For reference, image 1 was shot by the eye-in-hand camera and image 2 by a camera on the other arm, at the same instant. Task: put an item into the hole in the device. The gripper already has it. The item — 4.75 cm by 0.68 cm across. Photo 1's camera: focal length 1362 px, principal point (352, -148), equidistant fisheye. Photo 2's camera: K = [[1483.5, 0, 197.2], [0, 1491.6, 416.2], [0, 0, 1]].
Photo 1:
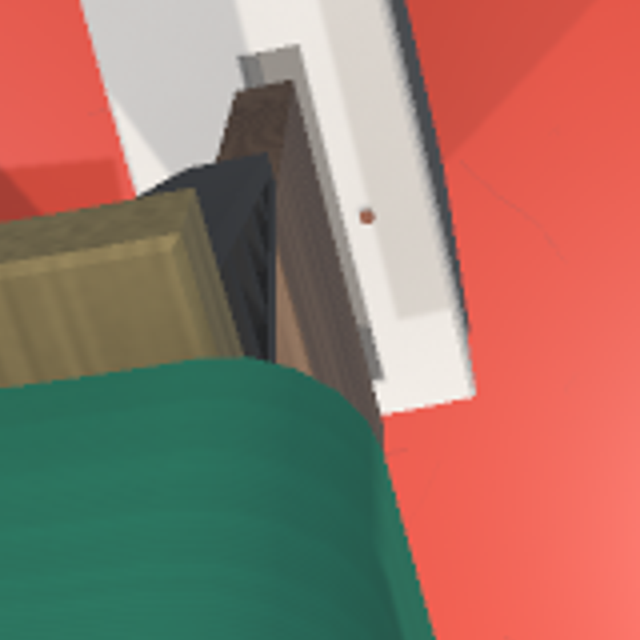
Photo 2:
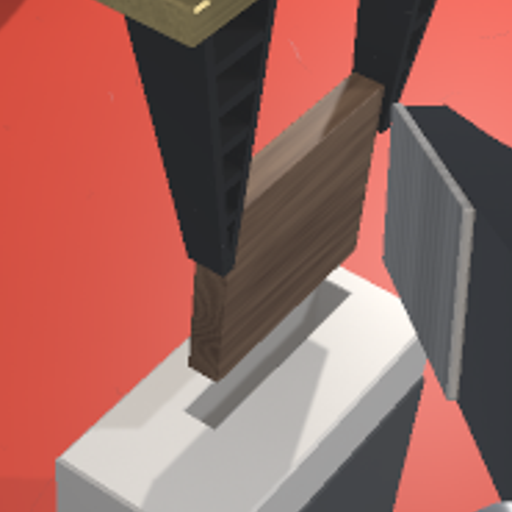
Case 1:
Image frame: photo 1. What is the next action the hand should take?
It's lined up and straight, so push it straight in.
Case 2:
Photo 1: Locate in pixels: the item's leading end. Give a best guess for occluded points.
(312, 268)
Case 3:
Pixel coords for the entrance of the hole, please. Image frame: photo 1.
(314, 226)
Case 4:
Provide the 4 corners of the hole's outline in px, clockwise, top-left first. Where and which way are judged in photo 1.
(239, 57), (298, 44), (384, 379), (329, 389)
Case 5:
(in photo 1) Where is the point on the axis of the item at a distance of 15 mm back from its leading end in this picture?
(308, 328)
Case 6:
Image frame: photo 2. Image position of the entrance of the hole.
(270, 349)
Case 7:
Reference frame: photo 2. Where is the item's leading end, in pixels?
(275, 306)
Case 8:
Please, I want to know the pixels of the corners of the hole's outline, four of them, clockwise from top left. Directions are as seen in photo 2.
(183, 410), (321, 277), (350, 293), (214, 428)
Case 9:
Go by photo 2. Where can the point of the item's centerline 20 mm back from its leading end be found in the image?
(285, 229)
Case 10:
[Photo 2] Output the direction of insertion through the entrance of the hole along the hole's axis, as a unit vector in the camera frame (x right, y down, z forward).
[-0.05, 0.66, 0.75]
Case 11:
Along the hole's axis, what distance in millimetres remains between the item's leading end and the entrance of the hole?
11.9 mm
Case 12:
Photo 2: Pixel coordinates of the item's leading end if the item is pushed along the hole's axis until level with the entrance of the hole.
(270, 348)
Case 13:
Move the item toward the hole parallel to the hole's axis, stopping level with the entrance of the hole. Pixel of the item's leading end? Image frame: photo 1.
(315, 227)
